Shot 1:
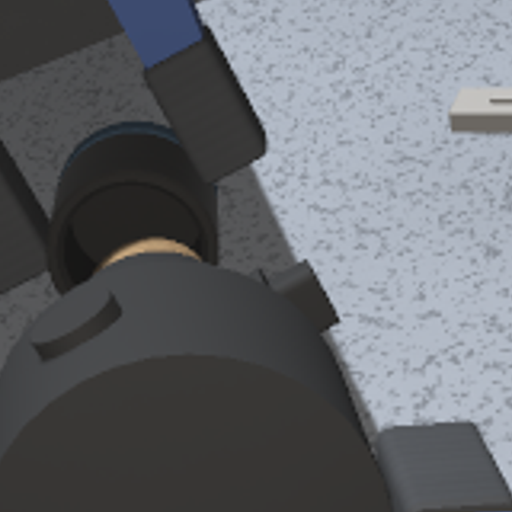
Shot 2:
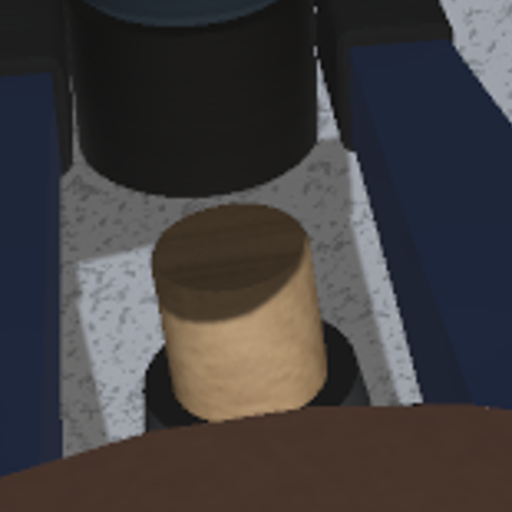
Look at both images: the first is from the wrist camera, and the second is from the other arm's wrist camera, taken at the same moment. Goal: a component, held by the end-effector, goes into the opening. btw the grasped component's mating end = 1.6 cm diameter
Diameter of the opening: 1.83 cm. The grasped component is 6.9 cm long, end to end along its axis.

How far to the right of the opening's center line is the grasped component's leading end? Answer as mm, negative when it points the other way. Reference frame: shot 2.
2.2
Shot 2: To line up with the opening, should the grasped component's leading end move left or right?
left
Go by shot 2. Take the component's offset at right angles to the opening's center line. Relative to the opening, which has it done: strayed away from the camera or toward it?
away
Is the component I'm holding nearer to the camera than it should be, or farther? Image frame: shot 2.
It's farther than it should be.
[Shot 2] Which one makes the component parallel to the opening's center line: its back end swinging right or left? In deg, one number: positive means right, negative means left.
-4.7
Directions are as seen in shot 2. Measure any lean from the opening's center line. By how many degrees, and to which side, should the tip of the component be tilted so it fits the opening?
4.7° to the right
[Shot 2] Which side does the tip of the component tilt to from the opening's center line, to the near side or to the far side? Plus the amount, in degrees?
far side, 0.4 deg
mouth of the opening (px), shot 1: (132, 254)
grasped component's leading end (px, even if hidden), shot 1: (151, 298)
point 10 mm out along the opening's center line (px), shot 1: (129, 282)
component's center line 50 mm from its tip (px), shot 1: (174, 462)
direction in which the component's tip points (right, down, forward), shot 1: [-0.05, -0.42, 0.91]
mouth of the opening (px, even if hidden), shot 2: (198, 134)
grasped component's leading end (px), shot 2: (228, 245)
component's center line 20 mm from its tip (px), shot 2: (255, 406)
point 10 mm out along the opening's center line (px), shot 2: (204, 223)
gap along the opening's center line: 14.1 mm
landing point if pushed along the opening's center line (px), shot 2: (220, 123)
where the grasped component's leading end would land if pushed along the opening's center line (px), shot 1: (154, 258)
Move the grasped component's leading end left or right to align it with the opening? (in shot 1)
left
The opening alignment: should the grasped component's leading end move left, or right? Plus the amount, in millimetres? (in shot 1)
left, 2.9 mm
